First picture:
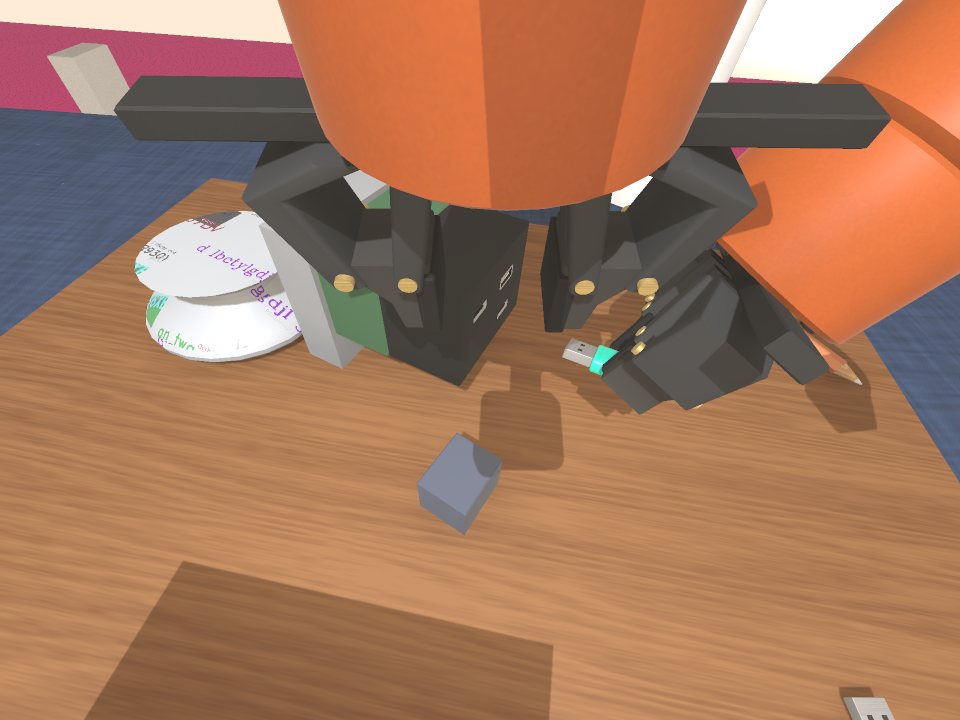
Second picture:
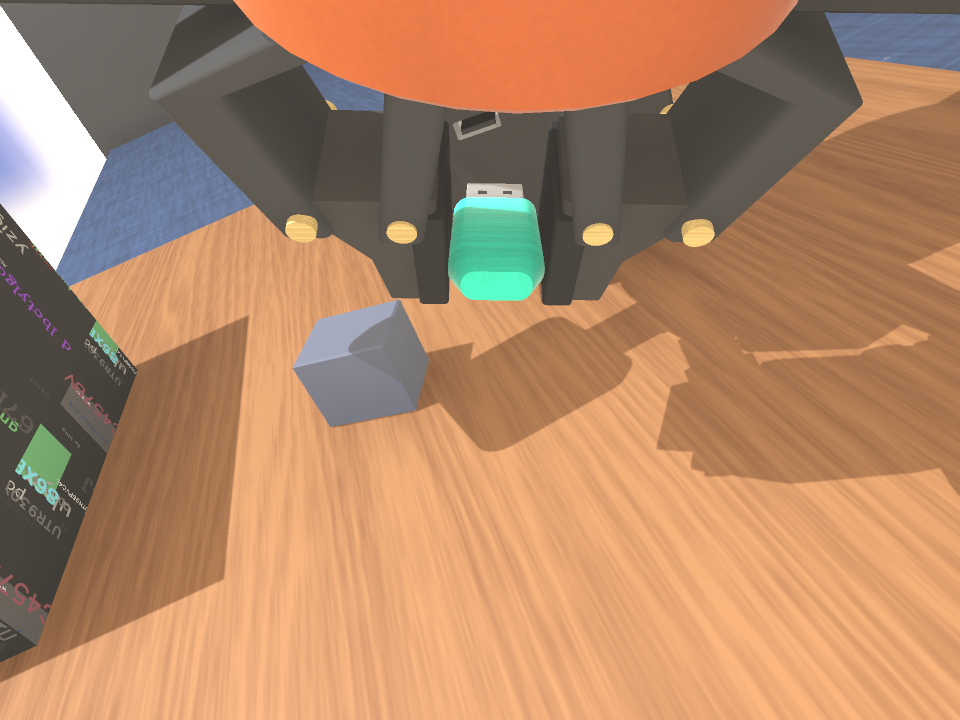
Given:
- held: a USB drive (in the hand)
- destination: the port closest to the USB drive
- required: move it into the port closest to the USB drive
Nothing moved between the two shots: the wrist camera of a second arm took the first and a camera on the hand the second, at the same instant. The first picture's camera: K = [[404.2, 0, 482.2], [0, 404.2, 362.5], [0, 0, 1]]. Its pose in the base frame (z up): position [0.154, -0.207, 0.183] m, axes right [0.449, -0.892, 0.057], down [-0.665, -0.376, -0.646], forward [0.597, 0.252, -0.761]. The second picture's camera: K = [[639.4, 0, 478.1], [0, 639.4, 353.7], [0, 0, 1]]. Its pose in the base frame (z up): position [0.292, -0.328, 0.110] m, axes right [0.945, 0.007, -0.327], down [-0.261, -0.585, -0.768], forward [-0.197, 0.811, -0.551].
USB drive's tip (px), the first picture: (566, 347)
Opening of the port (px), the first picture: (480, 311)
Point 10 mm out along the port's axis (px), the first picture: (500, 319)
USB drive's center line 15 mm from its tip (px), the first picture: (601, 359)
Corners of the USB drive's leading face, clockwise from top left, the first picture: (571, 337), (568, 346), (561, 357), (565, 348)
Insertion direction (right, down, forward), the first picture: [-0.89, -0.38, 0.25]
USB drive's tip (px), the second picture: (494, 193)
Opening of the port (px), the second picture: (477, 124)
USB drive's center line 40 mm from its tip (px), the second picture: (496, 277)
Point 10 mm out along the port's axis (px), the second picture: (476, 136)
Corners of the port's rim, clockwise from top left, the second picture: (452, 123), (496, 108), (501, 125), (458, 140)
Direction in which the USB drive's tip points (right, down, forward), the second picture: [0.01, -0.57, 0.82]
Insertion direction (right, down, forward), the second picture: [0.01, -0.59, 0.81]
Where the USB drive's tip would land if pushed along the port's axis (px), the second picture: (492, 136)
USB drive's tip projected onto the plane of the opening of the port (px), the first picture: (482, 314)

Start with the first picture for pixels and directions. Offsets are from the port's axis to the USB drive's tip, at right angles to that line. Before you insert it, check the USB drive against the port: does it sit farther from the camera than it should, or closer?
Farther

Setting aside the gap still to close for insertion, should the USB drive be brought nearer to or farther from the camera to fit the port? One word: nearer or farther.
nearer

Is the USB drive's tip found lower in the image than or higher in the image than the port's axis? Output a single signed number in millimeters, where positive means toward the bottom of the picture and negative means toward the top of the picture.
+1.0

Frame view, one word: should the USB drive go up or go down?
up

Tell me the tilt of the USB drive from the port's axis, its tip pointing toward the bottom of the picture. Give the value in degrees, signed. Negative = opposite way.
+1

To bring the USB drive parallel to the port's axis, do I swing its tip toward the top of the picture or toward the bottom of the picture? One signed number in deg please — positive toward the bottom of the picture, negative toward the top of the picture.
-1

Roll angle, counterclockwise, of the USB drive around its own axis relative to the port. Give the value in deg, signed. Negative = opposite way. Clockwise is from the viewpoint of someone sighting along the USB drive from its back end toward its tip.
-20

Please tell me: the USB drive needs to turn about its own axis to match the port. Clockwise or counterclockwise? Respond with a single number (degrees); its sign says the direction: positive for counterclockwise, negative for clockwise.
+20

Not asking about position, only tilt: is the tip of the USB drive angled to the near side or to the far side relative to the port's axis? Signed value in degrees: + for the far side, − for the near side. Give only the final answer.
+1
